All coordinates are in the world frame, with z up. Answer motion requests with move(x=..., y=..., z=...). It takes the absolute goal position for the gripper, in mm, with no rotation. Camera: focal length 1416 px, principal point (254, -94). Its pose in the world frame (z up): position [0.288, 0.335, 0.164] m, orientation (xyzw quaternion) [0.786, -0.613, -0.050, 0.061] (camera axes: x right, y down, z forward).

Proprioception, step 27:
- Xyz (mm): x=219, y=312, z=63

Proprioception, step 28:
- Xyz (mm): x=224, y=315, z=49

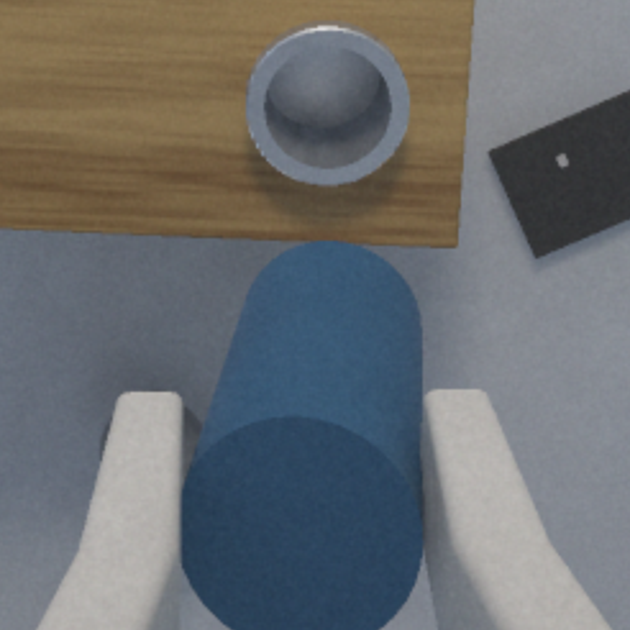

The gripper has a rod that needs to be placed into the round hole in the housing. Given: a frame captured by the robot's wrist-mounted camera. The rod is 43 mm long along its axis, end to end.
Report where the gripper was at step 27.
x=219, y=312, z=63
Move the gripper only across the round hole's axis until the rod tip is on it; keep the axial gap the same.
move(x=228, y=313, z=49)
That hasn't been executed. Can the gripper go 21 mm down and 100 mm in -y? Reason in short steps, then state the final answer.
Now at x=224, y=315, z=49
Move by x=0, y=-100, z=-21
x: 224 + 0 = 224
y: 315 - 100 = 215
z: 49 - 21 = 28
=> move(x=224, y=215, z=28)
